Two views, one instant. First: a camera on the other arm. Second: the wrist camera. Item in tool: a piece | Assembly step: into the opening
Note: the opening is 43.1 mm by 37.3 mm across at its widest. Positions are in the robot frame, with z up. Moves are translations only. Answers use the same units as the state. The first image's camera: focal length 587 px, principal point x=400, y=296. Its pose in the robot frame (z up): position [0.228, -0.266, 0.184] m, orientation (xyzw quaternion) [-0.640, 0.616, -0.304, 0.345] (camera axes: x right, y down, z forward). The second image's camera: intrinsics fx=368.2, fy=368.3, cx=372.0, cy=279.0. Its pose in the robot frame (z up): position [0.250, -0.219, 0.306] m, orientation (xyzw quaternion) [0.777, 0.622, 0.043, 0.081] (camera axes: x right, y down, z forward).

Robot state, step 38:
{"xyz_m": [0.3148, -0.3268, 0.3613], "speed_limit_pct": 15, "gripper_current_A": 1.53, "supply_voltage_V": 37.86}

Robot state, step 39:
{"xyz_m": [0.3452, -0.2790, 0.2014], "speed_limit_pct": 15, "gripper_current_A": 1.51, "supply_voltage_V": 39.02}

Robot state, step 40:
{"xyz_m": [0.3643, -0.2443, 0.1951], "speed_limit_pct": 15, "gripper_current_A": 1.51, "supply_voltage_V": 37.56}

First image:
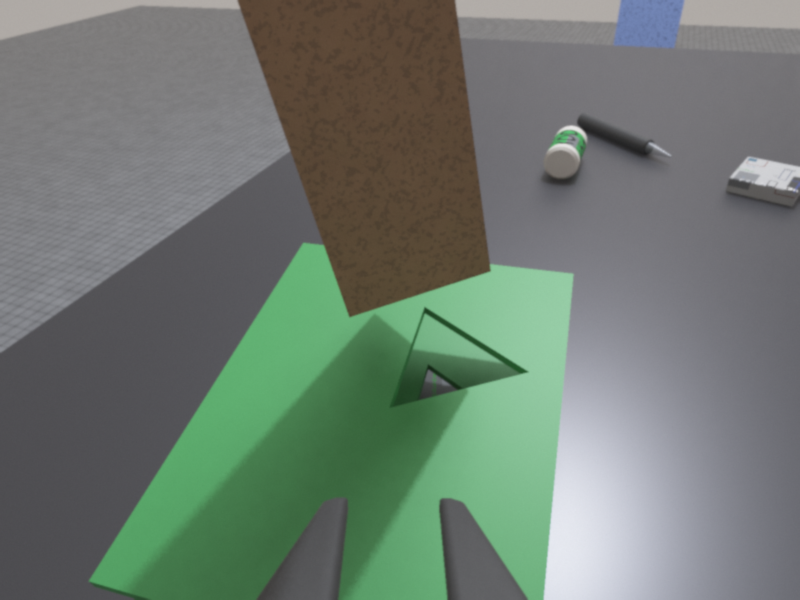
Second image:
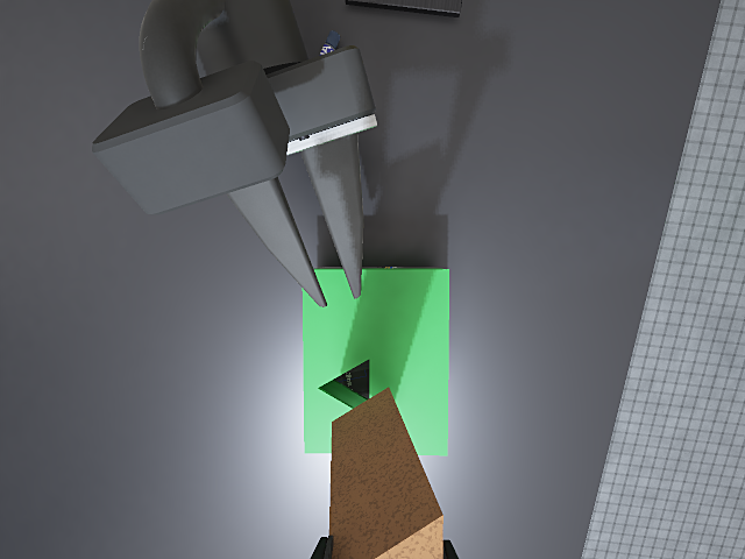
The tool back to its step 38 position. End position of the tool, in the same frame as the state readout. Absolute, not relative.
[0.3148, -0.3268, 0.3613]
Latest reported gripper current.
1.51 A
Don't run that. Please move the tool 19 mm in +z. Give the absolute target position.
[0.3643, -0.2443, 0.2141]
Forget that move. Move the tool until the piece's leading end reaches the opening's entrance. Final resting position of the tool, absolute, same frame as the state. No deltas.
[0.3528, -0.2557, 0.1700]
